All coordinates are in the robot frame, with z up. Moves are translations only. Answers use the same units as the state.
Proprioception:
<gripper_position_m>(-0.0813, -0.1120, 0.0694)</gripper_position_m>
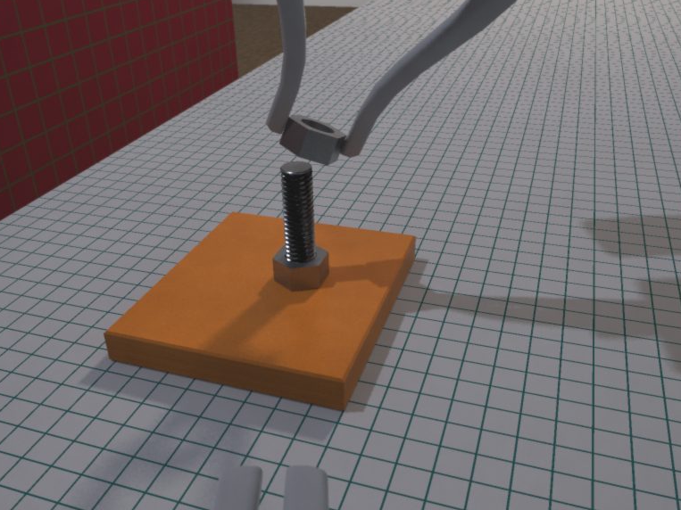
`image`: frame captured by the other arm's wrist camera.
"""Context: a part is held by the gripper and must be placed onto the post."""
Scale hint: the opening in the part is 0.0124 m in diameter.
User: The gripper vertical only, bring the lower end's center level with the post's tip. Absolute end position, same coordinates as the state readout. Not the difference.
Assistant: (-0.0813, -0.1120, 0.0636)
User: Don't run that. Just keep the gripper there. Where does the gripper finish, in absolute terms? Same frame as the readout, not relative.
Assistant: (-0.0813, -0.1120, 0.0694)
